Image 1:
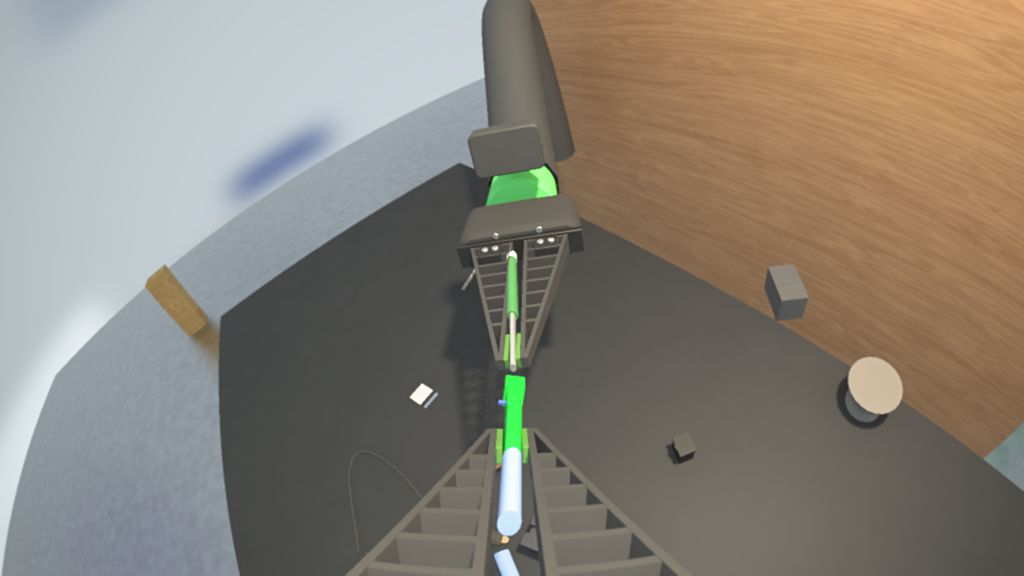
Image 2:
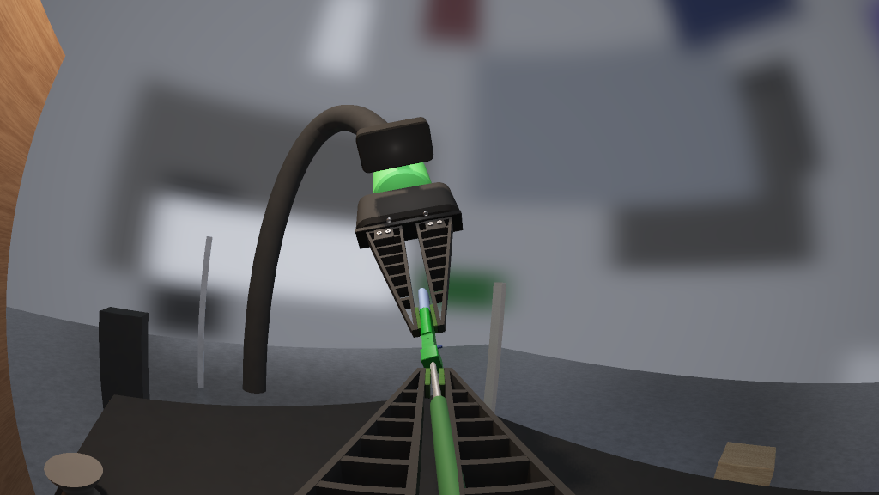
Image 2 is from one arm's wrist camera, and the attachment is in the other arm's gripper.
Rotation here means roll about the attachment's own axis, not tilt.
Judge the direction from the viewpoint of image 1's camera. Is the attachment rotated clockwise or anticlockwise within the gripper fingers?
clockwise
